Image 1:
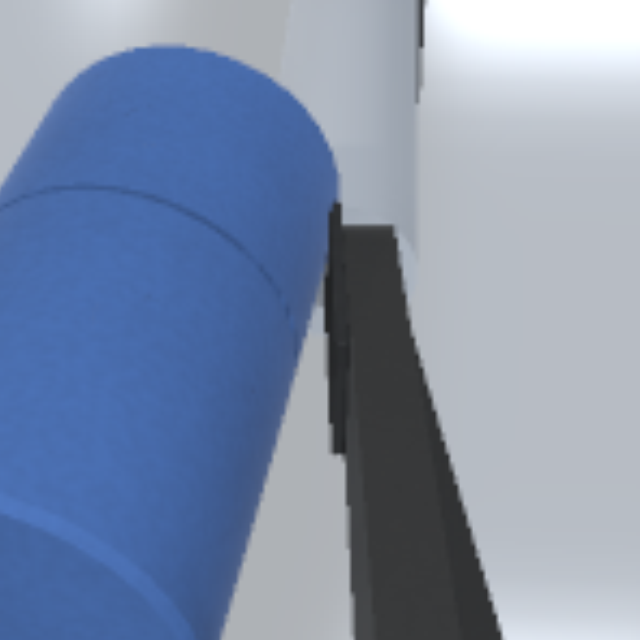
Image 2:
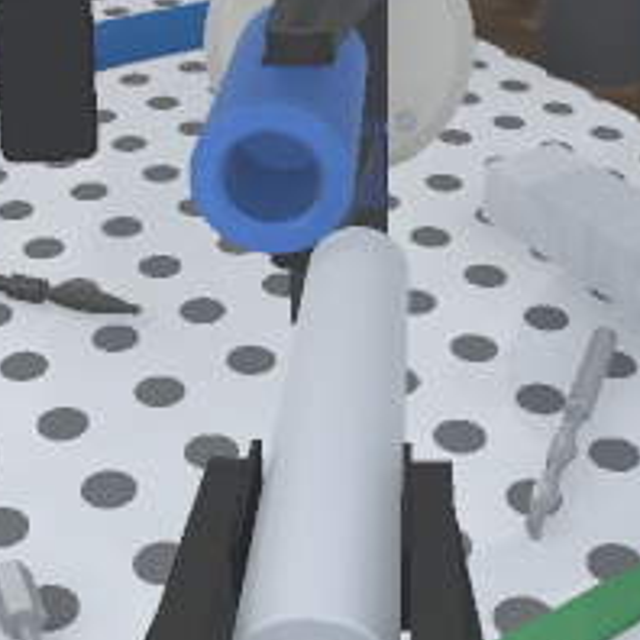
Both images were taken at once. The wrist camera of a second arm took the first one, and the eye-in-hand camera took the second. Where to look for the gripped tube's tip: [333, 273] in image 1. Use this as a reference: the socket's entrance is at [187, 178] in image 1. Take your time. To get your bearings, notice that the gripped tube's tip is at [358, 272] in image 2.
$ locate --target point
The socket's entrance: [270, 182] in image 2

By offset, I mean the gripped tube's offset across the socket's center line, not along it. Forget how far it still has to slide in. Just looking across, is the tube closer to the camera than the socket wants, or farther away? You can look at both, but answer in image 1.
farther away
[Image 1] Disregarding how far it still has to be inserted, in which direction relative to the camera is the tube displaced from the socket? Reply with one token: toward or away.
away
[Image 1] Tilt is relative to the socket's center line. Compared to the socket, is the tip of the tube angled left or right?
Right.
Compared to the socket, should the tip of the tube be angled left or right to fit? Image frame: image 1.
Left.
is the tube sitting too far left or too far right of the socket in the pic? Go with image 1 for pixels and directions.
too far right
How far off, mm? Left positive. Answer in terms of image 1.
-14.1 mm
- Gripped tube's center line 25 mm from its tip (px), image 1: [345, 126]
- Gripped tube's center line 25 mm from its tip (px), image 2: [348, 357]
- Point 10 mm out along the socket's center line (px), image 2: [262, 215]
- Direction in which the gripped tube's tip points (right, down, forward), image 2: [-0.02, -0.31, 0.95]
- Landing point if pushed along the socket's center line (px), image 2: [360, 248]
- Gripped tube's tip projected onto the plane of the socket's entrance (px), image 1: [320, 321]
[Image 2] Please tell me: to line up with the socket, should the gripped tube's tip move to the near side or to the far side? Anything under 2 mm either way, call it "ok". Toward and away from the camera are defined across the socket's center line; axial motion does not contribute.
Near side
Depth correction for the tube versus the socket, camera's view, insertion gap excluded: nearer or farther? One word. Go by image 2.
nearer
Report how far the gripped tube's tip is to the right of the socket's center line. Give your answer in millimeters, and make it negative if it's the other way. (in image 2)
14.9
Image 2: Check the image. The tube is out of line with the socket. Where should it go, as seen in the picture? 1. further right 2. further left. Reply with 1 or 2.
2
